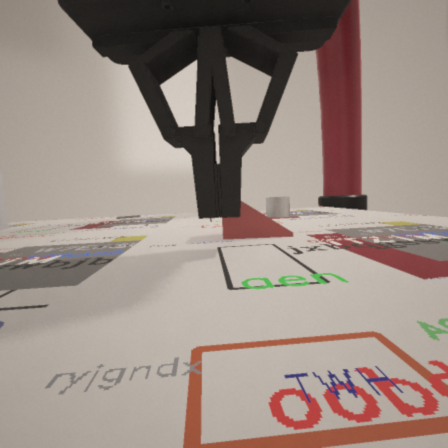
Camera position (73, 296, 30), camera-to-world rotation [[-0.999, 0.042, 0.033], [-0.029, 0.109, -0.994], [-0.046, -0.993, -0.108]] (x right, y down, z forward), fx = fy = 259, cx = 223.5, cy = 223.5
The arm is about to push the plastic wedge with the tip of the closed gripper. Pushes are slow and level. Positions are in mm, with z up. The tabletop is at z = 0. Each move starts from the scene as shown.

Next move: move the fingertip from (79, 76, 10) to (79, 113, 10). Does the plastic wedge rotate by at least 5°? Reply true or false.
true

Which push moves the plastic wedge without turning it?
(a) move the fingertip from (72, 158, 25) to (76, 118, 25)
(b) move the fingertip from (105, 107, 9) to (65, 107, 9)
(b)
